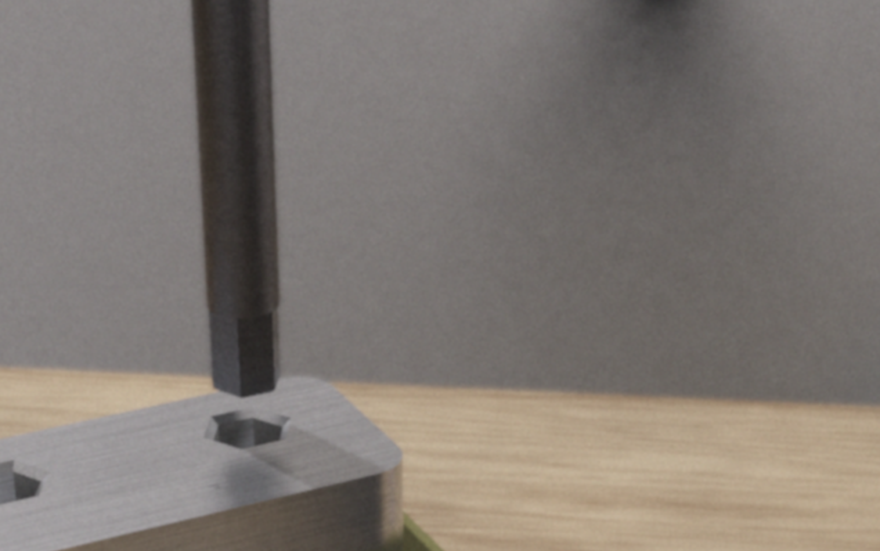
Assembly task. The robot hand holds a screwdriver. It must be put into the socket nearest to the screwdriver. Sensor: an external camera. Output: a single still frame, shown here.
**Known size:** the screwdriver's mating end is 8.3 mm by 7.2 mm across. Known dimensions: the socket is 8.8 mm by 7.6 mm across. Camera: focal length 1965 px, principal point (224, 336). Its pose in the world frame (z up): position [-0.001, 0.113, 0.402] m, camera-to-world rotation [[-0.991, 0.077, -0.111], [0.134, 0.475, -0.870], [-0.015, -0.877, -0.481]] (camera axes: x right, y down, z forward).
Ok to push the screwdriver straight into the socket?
No. Turn the screwdriver 2° counterclockwise, as seen from its rear end. Then slide it straight in.
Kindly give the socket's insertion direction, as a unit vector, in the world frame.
[-0.02, 0.08, -1.00]
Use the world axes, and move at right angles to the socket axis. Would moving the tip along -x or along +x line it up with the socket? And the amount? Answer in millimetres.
0.2 mm +x
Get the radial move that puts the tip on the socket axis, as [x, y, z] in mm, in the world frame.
[0.2, 0.1, 0.0]
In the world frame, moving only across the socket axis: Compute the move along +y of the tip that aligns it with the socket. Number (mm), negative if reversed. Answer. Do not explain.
0.1
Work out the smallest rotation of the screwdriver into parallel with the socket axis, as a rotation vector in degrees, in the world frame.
[0, 0, 0]
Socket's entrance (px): (247, 427)
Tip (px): (246, 384)
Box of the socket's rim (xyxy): [212, 411, 282, 444]
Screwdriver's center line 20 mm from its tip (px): (239, 219)
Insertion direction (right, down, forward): [0.05, 0.91, 0.41]
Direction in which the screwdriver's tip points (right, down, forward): [0.04, 0.91, 0.41]
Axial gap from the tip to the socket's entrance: 5.4 mm
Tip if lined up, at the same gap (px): (245, 385)
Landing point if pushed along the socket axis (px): (248, 427)
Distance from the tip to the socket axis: 0.2 mm
